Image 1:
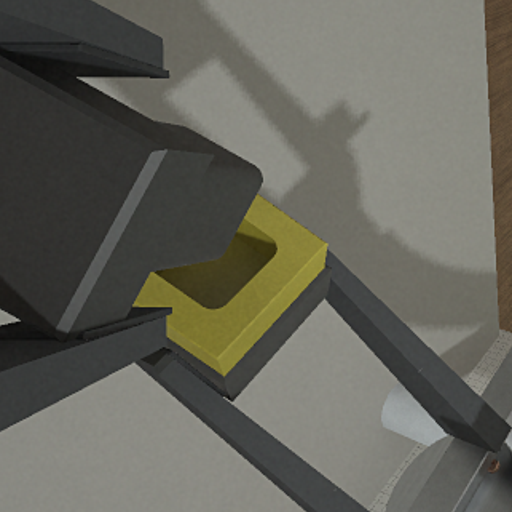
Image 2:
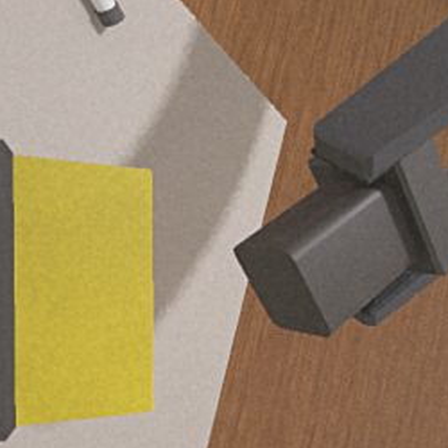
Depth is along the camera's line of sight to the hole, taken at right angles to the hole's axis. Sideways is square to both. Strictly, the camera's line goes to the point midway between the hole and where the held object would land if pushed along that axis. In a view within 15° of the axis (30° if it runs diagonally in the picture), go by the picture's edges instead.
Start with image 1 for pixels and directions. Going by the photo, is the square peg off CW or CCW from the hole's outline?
It's off 6° CCW.
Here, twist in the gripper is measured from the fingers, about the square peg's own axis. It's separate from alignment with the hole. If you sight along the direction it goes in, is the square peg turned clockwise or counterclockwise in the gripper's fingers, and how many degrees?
Clockwise, 29 degrees
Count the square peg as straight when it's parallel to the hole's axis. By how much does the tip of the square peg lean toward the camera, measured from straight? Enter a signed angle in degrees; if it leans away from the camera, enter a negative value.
-19°
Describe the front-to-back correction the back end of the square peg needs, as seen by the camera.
Leaning away from the camera
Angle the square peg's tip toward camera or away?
toward
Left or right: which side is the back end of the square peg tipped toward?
Left
